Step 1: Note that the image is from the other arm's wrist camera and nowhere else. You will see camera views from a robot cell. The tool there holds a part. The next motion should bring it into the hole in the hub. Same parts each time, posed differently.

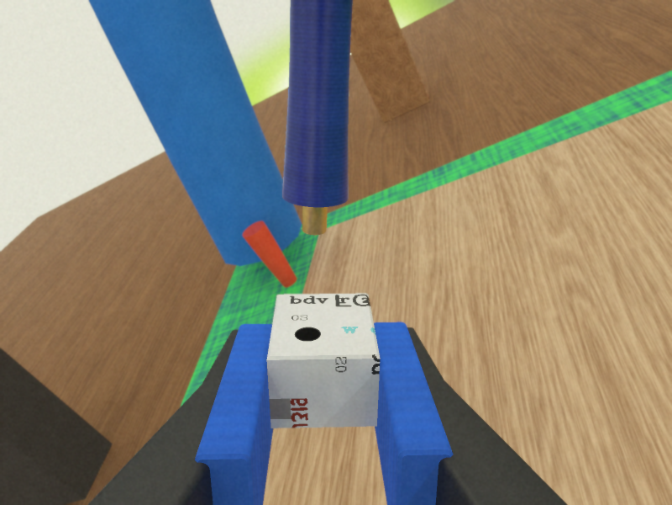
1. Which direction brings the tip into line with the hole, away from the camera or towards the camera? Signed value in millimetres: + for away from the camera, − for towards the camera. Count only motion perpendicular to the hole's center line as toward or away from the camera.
-0.4
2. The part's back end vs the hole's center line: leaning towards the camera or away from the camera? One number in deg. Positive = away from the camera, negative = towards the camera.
0
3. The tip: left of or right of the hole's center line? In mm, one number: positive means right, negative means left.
+1.6
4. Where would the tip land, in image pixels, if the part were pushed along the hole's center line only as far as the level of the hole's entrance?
(315, 332)
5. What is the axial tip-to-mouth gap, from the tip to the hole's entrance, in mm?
21.6 mm

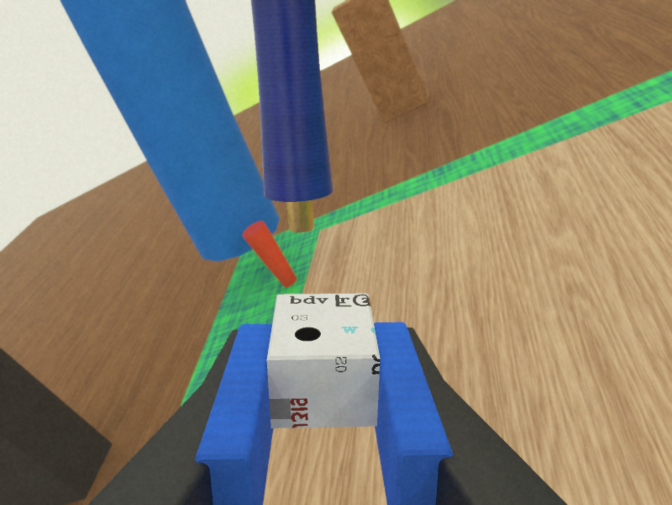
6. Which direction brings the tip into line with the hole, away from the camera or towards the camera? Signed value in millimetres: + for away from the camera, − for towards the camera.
+3.2
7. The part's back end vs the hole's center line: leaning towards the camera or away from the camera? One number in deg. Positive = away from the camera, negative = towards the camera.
+2
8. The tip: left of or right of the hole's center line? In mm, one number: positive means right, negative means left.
-0.7
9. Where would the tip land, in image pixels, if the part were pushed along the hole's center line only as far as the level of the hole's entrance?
(304, 343)
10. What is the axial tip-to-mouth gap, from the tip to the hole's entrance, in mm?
23.5 mm

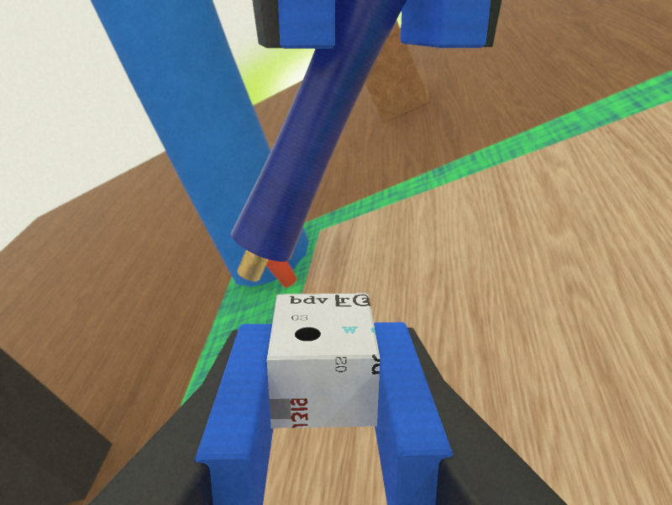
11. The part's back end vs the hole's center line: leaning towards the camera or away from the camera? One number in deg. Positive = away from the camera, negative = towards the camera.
+2
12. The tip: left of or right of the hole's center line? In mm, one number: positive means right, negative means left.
-10.7
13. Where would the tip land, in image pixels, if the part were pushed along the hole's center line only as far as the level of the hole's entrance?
(252, 336)
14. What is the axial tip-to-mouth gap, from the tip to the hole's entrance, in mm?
13.3 mm

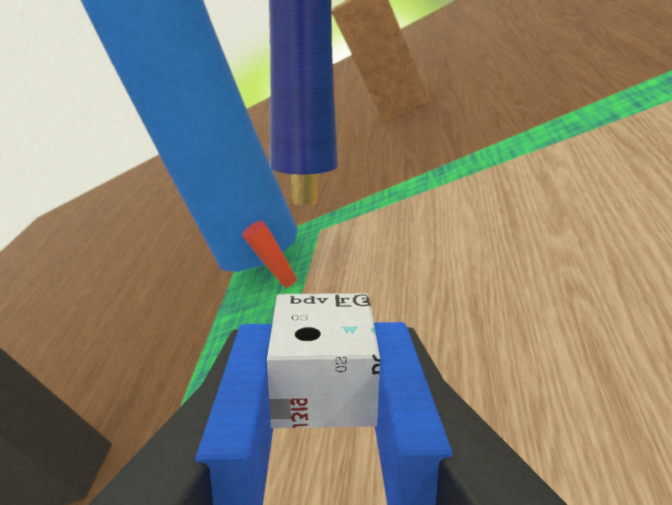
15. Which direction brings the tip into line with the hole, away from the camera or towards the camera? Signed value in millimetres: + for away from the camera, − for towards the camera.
0.0
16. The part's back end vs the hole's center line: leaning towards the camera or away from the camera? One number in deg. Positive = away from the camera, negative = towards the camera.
0
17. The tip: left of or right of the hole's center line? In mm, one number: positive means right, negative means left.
0.0
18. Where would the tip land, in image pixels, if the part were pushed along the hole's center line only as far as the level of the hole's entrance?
(307, 334)
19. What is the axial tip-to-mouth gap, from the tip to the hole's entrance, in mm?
27.3 mm

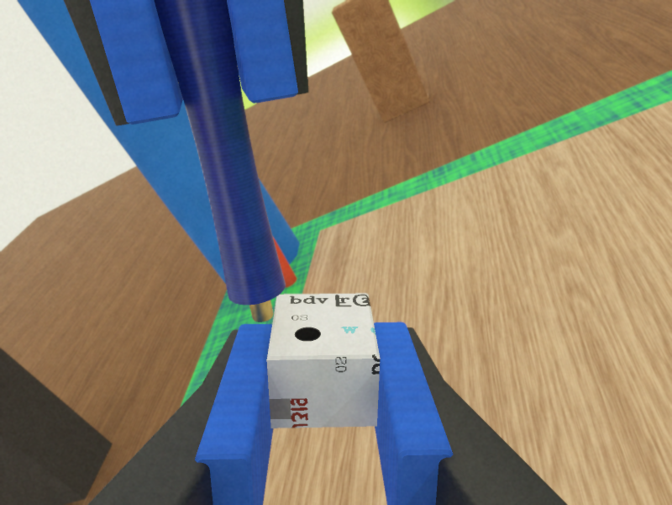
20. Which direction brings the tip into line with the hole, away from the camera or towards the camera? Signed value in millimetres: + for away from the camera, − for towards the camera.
-6.9
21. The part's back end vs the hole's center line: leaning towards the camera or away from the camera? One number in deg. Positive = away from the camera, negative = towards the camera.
-1
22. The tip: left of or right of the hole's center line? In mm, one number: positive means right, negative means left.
-8.8
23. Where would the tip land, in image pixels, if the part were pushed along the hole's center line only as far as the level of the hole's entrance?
(263, 318)
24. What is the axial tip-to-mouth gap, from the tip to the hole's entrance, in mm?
0.4 mm

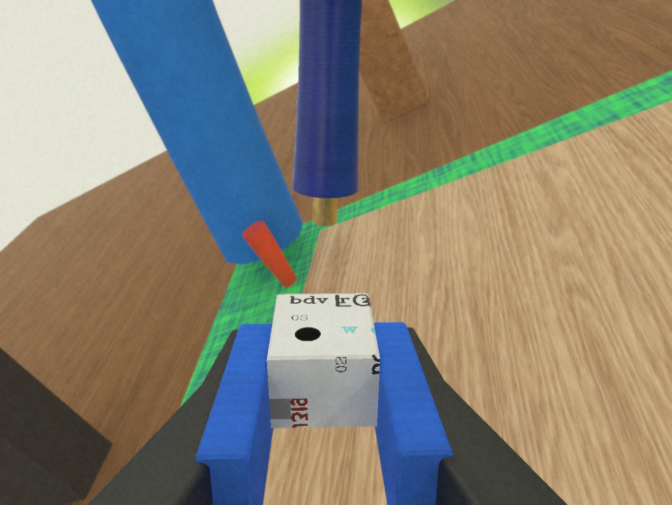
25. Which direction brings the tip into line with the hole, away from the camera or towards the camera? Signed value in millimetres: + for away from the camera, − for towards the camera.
-0.7
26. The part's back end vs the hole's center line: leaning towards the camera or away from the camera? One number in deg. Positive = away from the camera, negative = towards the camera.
-1
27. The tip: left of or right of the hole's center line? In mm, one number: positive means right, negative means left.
+3.5
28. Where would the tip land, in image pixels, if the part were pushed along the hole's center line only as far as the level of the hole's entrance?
(325, 331)
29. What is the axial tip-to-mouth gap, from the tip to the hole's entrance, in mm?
23.2 mm

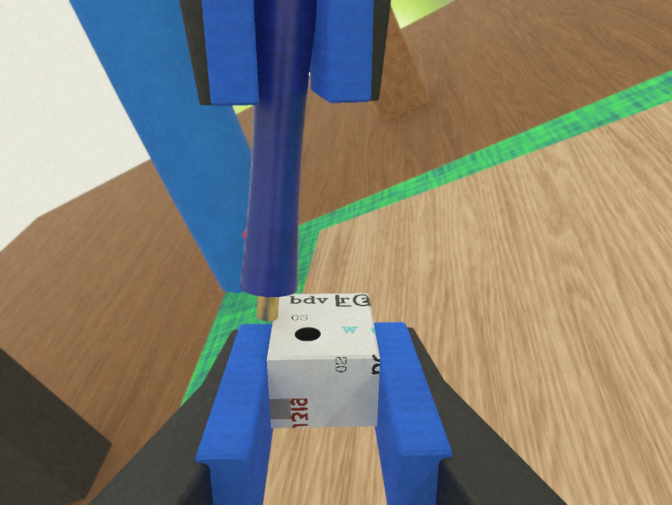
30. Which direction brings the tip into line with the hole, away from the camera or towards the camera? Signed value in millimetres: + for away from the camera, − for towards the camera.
-6.3
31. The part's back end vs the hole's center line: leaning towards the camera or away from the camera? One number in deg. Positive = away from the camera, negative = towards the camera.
+9
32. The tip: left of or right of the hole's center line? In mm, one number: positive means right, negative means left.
-8.0
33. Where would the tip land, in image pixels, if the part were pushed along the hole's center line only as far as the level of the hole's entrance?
(267, 319)
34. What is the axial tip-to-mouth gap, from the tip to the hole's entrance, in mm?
0.5 mm

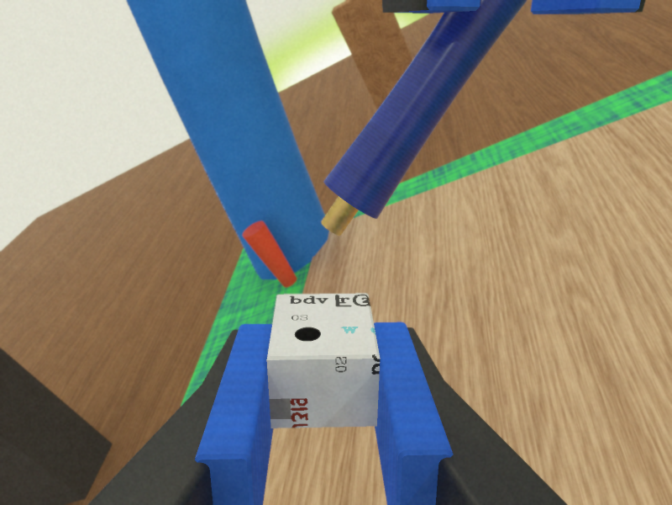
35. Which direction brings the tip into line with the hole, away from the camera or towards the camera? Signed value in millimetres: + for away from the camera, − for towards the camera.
-0.8
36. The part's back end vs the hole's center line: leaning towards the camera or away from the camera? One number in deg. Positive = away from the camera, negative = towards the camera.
+6
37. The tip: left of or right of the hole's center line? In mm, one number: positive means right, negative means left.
+4.6
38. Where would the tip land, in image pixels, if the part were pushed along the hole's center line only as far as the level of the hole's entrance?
(330, 331)
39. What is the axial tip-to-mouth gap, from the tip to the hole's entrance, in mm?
21.8 mm
